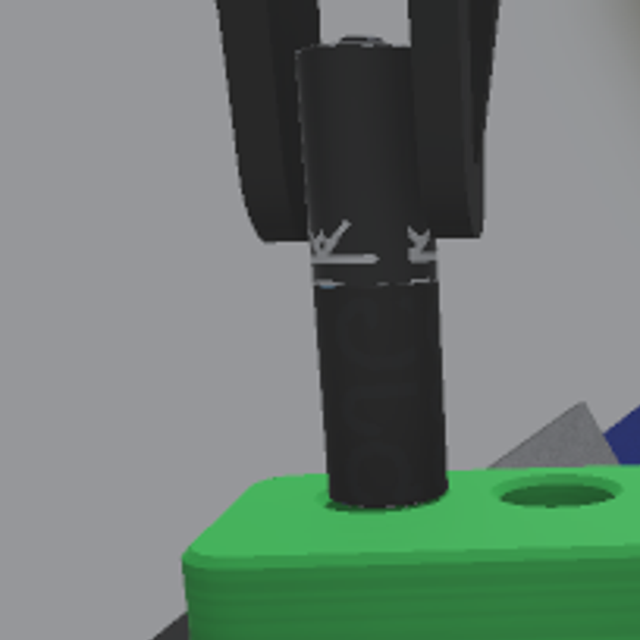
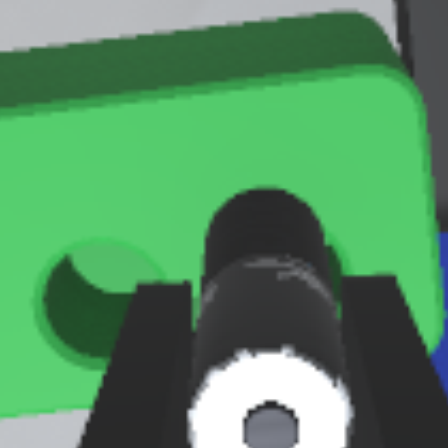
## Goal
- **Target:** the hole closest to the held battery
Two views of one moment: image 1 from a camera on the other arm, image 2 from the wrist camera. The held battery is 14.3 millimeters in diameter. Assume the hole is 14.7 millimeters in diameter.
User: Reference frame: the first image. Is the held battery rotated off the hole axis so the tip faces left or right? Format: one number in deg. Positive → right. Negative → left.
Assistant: 0

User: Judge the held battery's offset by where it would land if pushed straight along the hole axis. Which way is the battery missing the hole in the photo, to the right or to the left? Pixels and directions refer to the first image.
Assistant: It's missing it to the right.

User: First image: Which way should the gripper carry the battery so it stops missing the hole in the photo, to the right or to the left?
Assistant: It should carry it to the left.

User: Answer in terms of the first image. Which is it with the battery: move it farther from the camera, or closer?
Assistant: Move it farther from the camera, 6 mm.

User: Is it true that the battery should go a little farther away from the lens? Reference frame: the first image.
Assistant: Yes

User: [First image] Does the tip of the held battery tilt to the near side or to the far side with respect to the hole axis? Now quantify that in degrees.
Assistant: 0 degrees
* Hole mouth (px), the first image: (382, 494)
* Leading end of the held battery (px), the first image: (389, 494)
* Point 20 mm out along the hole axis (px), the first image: (372, 335)
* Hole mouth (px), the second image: (283, 283)
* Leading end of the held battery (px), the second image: (264, 244)
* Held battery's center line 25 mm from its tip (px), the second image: (267, 320)
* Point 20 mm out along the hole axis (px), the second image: (287, 345)
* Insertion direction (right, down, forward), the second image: [-0.03, -0.23, 0.97]
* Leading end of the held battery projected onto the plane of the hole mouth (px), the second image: (264, 240)
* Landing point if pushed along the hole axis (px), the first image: (390, 505)
